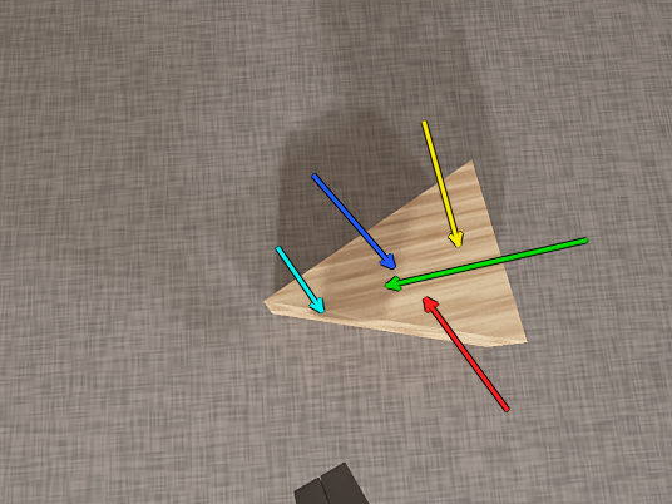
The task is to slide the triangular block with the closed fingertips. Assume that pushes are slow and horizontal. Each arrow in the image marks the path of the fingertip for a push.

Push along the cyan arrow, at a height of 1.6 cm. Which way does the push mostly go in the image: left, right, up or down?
down

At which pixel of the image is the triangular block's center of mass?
(410, 275)

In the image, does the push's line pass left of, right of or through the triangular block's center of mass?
Left of it

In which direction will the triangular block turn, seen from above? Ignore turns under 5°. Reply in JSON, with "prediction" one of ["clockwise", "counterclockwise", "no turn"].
{"prediction": "counterclockwise"}
